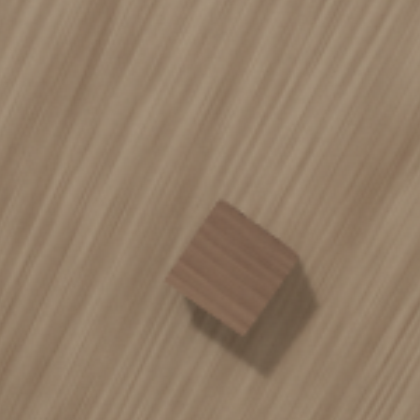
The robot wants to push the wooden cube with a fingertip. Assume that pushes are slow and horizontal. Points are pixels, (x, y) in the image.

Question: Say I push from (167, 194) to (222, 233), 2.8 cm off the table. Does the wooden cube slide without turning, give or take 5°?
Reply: No.
